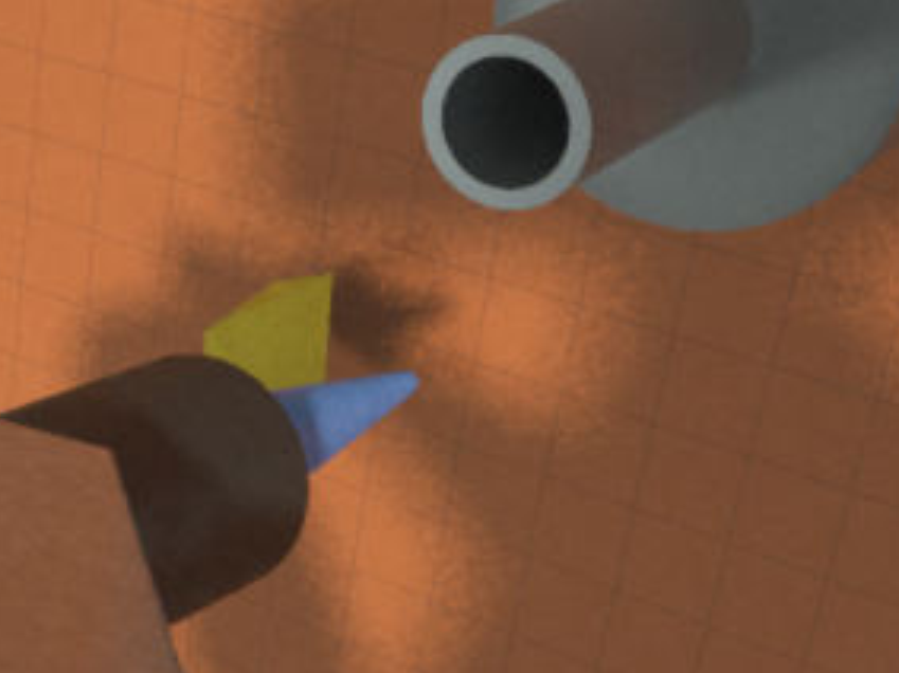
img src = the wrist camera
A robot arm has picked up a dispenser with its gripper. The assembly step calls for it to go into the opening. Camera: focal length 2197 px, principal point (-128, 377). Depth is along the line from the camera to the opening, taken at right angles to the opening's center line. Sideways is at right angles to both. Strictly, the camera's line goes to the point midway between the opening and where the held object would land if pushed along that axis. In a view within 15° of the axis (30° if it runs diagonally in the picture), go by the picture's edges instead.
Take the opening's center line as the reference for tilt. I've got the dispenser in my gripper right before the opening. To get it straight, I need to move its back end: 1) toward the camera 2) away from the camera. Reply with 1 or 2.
2
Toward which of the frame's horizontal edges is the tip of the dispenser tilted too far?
Toward the bottom edge
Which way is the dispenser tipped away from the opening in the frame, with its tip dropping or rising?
dropping
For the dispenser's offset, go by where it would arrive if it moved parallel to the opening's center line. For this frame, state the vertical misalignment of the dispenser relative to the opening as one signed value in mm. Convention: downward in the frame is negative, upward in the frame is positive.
-14.5 mm
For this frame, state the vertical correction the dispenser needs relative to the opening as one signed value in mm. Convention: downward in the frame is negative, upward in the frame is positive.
+14.5 mm
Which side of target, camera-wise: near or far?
Far.
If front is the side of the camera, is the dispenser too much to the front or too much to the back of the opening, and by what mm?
Too much to the back, 16.3 mm.
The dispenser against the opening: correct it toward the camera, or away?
toward the camera
